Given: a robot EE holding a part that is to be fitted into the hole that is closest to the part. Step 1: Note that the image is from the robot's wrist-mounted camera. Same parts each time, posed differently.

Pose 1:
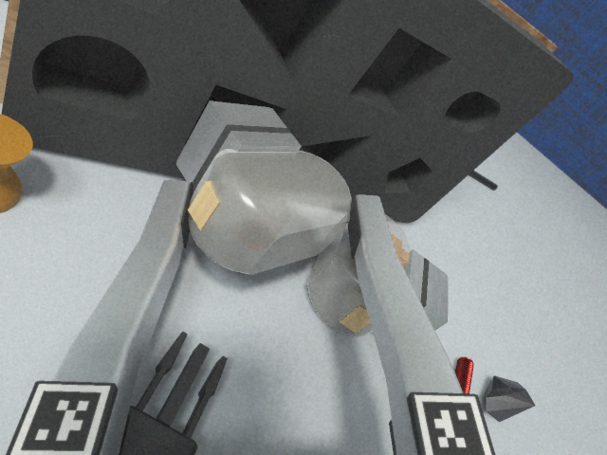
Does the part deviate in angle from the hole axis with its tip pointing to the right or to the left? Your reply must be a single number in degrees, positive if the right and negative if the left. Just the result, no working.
-17

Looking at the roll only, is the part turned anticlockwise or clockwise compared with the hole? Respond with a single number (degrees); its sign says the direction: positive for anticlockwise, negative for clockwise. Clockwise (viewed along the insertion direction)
-2

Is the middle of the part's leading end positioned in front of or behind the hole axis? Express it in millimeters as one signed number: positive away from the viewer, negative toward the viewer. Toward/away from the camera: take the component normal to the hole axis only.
-3

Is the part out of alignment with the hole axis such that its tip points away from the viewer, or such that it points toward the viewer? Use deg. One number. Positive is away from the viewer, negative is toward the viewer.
-12

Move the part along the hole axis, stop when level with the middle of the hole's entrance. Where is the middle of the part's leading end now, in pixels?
(220, 123)

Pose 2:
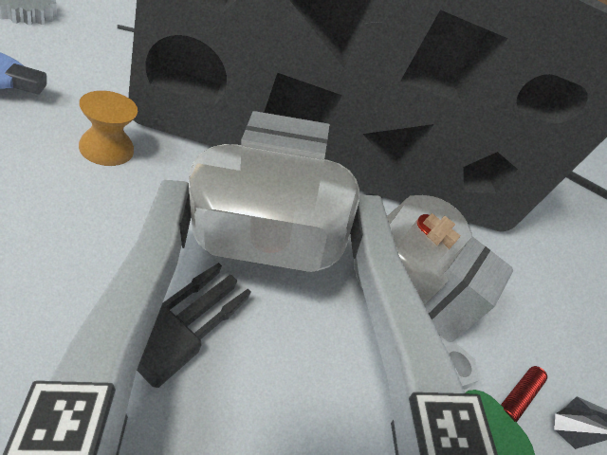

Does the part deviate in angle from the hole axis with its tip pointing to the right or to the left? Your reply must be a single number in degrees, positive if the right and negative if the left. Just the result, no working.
6

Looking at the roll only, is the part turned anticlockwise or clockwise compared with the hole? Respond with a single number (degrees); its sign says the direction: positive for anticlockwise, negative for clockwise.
13

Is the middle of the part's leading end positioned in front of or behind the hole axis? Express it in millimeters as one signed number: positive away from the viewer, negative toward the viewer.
-1

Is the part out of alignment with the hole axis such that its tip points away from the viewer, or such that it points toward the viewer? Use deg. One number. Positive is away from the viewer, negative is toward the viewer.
2

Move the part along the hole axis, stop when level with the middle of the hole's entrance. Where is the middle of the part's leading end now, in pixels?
(290, 110)

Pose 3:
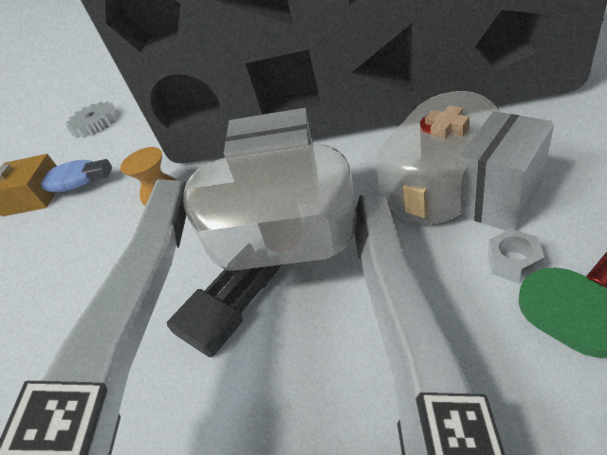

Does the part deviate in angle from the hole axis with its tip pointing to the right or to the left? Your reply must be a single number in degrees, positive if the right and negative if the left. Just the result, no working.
-2

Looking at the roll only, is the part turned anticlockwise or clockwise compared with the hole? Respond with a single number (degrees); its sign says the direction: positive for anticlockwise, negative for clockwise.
-3

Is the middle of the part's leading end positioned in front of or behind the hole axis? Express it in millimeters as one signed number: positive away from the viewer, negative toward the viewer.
1

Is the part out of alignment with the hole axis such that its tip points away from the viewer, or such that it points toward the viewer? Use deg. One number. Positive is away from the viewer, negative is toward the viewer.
-1

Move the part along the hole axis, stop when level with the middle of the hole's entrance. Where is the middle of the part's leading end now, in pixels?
(281, 87)

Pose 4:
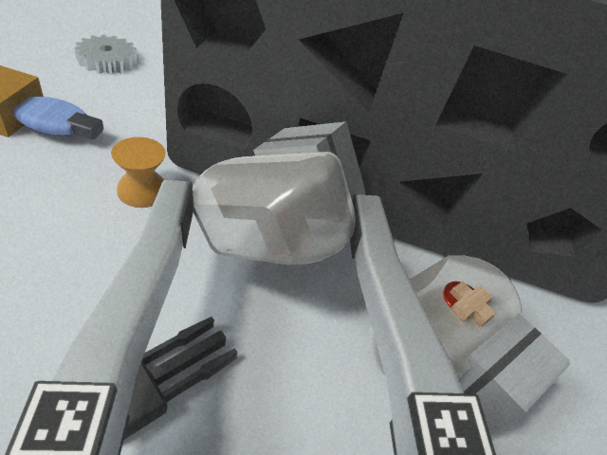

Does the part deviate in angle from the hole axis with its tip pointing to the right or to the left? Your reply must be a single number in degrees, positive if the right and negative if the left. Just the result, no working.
19

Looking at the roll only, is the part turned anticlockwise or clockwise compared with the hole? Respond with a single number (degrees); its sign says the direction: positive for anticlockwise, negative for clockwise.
34

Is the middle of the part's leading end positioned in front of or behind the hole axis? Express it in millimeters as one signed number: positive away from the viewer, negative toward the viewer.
-7

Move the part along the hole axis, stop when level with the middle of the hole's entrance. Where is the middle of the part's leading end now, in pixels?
(331, 146)
